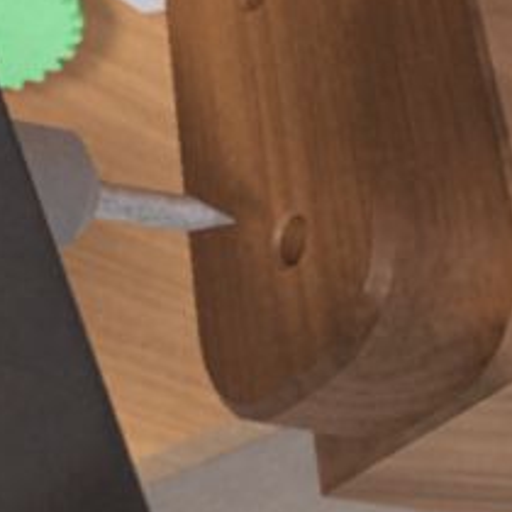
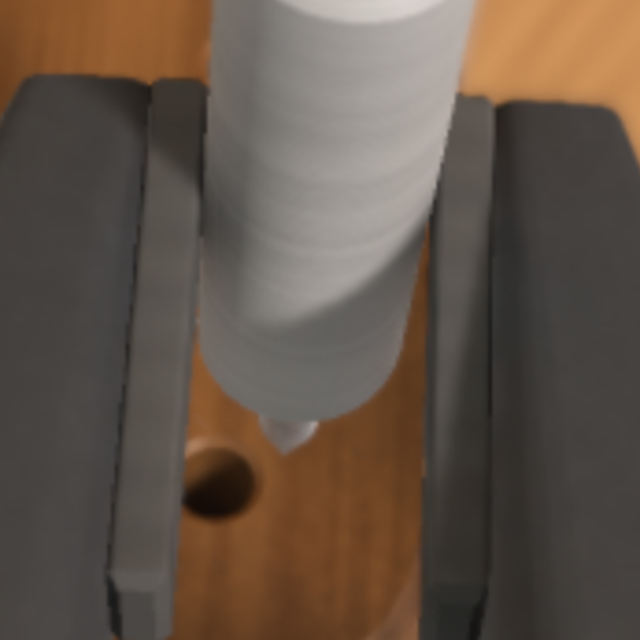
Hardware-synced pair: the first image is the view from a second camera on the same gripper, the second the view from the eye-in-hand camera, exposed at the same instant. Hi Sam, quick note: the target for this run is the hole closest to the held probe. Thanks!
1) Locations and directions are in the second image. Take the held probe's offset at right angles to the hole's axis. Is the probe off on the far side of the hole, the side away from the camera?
No
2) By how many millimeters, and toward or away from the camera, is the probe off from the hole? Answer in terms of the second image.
1.9 mm toward the camera.
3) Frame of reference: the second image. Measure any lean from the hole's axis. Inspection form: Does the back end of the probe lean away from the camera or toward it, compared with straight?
The back end leans 4.3° toward the camera.
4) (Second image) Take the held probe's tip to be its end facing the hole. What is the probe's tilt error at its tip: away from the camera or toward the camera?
The tip is off by 4.3° away from the camera.
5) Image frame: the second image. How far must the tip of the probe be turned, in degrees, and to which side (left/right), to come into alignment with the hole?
1.9 degrees, right
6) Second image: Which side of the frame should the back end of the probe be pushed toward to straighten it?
Left
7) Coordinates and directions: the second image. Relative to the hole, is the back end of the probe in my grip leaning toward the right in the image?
Yes
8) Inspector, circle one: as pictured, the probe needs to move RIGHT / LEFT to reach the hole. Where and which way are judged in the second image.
Left
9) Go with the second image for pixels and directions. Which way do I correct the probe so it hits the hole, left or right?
left
